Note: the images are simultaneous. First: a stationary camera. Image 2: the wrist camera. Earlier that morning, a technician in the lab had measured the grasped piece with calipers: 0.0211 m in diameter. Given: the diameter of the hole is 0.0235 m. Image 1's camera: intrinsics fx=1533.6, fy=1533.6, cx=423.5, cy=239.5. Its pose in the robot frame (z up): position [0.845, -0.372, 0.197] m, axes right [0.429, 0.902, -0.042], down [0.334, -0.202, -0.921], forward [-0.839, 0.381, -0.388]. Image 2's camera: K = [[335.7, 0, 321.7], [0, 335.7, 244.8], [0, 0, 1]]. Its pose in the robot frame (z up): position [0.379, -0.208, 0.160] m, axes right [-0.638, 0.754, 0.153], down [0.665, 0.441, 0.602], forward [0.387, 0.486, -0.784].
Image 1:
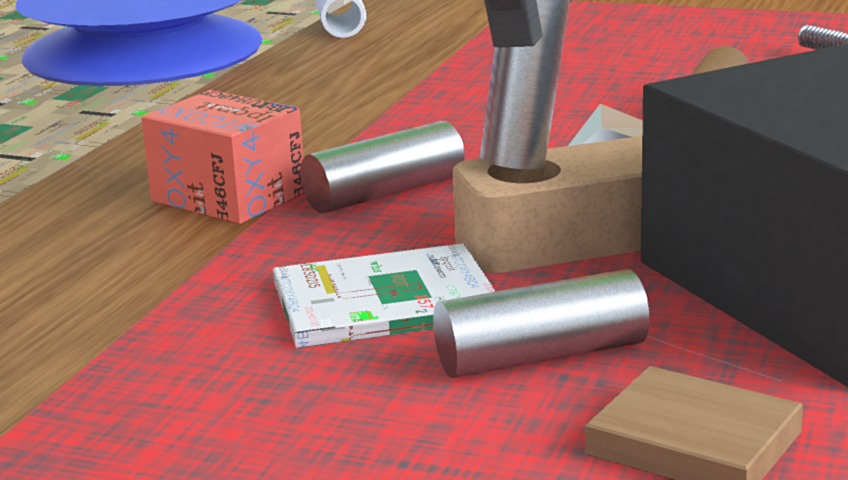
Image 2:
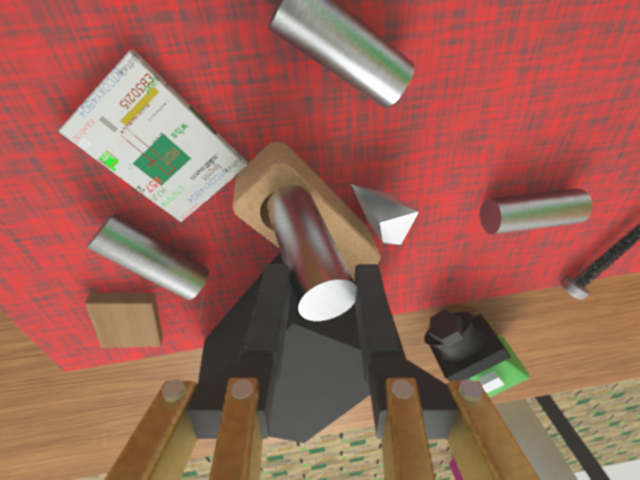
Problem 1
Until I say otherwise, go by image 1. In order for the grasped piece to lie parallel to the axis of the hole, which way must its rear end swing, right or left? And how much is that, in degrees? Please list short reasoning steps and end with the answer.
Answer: Tip at (512, 160)
30 mm back along its center line: (525, 68)
If it were straight, that would be at (510, 70)
The difference has a component of 15.2 px right
At about 3.18 px/mm, that's 15.2 / 3.18 = 4.8 mm
Its rear end leans asin(4.8 / 30) = 9° that way, so its tip points left
Final answer: Left, 9°

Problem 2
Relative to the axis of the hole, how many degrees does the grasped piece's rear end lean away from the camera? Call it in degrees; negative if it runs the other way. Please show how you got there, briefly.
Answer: Tip at (512, 160)
30 mm back along its center line: (525, 68)
If it were straight, that would be at (510, 70)
The difference has a component of 2.8 px away from the camera
At about 0.91 px/mm, that's 2.8 / 0.91 = 3.1 mm
Its rear end leans asin(3.1 / 30) = 6° that way, so its tip points towards the camera
Final answer: 6

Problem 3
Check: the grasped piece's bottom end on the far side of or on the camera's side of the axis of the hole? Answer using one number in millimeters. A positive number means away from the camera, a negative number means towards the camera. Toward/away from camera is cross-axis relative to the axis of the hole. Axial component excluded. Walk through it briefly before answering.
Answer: Image 1: tip at (512, 160), hole at (524, 170)
Image 2: tip at (290, 205), hole at (285, 212)
Let g be the gap along the axis, d the offset away from image 1's camera, and s the offset to the right in image 1
s ≈ -3.6 mm
In image 1 it looks 3.4 mm out along the axis: 0.94 g + 0.35 d = 3.4
In image 2 it looks 2.6 mm across the axis (right is positive): 0.95 d + 0.33 s = 2.6
Solving: g = 2.1 mm, d = 4.0 mm
Final answer: 4.0

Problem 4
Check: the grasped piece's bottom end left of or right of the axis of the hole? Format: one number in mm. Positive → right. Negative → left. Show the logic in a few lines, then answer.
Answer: Tip at (512, 160), hole at (524, 170)
Gap along the axis ≈ 2.1 mm
Pushed straight in, it lands at (512, 166)
Its miss has a component of 11.3 px left
Scale that way ≈ 3.12 px/mm
Offset = 11.3 / 3.12 = 3.6 mm
Final answer: -3.6

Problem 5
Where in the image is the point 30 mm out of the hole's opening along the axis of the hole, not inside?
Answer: (522, 80)

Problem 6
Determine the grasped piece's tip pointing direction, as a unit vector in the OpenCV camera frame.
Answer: [-0.12, 0.95, 0.30]

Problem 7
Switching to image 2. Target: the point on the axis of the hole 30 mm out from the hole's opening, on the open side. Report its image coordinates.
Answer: (290, 252)

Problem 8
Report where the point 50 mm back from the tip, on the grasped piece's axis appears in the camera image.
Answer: (324, 288)

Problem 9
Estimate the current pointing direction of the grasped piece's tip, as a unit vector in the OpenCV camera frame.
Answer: [-0.30, -0.66, 0.68]

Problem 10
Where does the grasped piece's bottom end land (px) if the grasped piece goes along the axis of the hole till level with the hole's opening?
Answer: (290, 202)

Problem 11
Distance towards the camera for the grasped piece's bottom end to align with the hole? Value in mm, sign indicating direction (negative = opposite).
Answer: -4.7

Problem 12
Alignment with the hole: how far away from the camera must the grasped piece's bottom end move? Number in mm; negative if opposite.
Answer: 4.7
